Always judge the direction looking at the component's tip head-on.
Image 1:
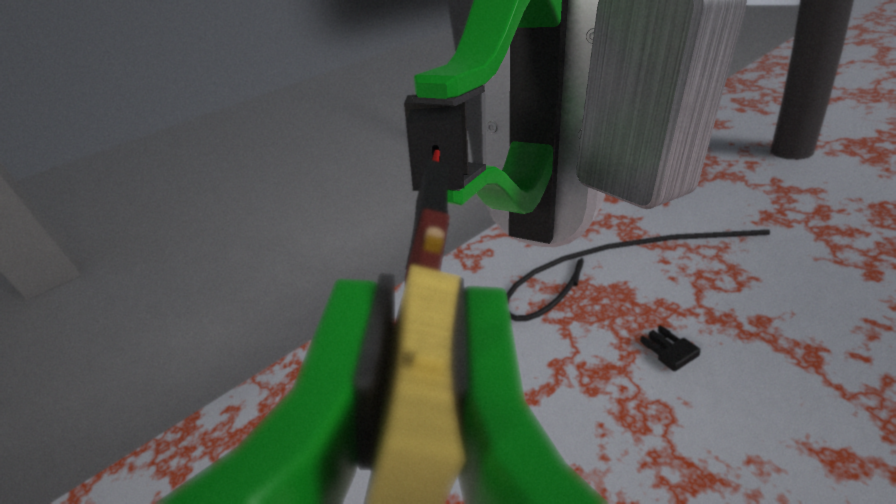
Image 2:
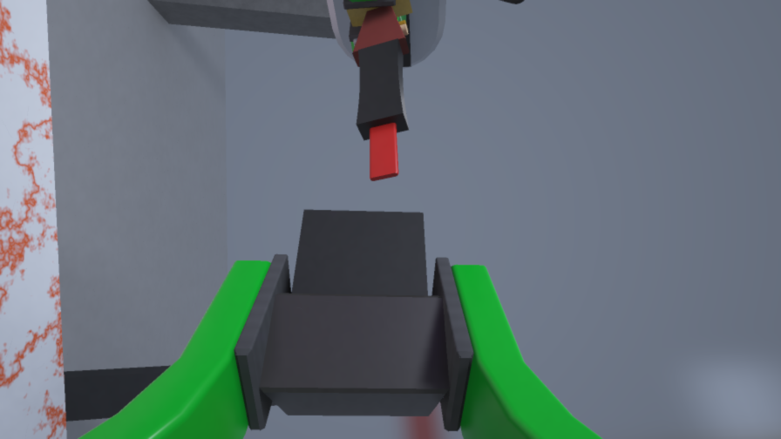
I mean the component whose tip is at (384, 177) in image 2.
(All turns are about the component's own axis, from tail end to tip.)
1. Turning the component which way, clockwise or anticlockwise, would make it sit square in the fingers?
clockwise

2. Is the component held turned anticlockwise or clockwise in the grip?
anticlockwise
